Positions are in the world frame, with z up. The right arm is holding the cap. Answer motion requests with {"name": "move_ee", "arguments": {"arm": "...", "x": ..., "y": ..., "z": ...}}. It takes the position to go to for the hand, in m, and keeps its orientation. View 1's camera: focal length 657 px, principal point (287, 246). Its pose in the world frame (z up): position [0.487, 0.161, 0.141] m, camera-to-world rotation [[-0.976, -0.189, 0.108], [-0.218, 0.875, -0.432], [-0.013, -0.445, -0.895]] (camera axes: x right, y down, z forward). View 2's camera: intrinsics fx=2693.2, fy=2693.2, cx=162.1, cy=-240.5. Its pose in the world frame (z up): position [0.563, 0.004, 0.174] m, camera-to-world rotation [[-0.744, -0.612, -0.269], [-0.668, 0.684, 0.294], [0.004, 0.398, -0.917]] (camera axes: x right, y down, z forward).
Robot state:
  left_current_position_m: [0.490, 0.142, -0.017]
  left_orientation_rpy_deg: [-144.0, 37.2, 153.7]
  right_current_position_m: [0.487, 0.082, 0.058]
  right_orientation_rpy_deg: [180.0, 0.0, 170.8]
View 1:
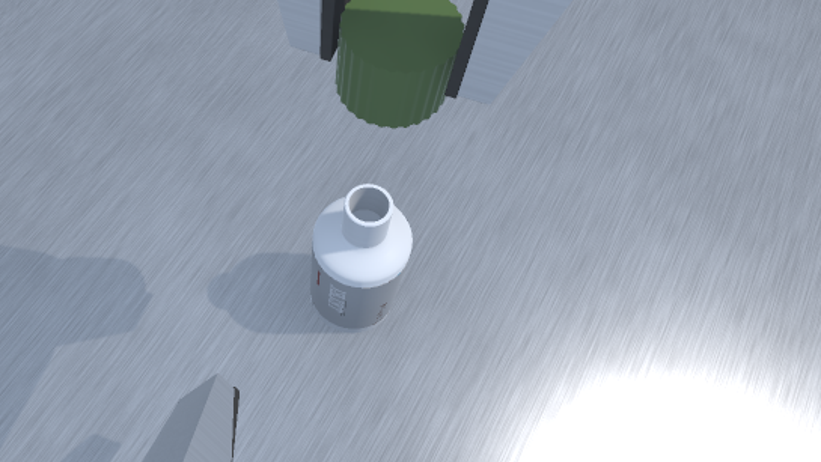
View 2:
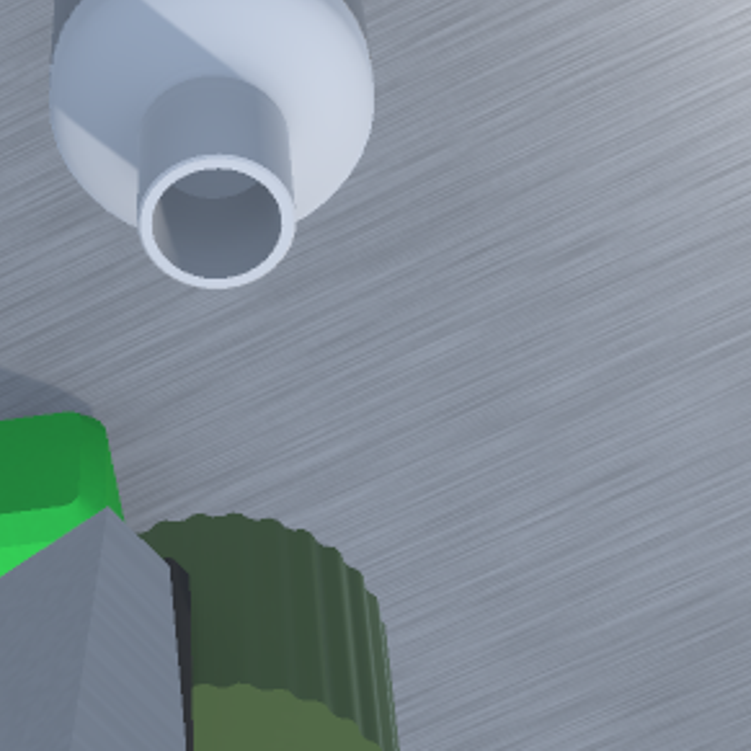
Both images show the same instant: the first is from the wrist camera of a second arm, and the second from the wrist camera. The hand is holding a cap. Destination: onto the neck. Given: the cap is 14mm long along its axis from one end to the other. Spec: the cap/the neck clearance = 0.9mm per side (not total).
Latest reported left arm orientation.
[-144.0, 37.2, 153.7]
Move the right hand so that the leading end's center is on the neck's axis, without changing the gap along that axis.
{"name": "move_ee", "arguments": {"arm": "right", "x": 0.487, "y": 0.081, "z": 0.058}}
